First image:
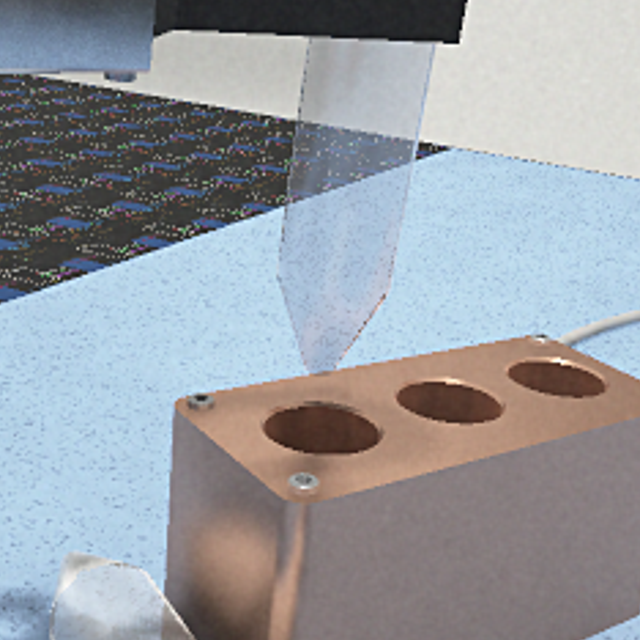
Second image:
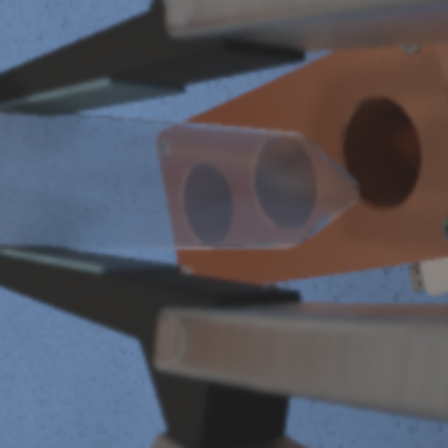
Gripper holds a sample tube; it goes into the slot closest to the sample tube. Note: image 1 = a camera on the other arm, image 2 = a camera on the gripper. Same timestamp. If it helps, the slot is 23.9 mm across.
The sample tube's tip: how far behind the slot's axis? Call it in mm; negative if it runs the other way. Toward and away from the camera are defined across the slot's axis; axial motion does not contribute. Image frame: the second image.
2.3
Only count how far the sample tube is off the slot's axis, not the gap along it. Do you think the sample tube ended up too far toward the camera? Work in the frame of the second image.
No
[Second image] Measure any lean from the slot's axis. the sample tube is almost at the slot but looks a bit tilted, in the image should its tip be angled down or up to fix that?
its tip should be angled up.
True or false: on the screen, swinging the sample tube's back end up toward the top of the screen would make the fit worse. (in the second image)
True
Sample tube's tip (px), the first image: (318, 369)
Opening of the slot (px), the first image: (322, 426)
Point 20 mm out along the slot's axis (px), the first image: (330, 335)
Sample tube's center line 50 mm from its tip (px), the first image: (355, 141)
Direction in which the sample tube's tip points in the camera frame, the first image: [-0.16, 0.89, 0.42]
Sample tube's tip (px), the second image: (350, 191)
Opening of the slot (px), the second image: (378, 153)
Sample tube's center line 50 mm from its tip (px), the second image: (177, 185)
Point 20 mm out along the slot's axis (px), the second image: (322, 164)
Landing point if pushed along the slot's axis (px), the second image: (376, 185)
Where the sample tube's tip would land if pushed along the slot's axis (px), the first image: (314, 412)
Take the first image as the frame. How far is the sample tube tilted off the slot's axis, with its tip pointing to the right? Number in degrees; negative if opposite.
-4
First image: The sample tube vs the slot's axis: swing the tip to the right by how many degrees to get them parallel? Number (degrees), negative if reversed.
4
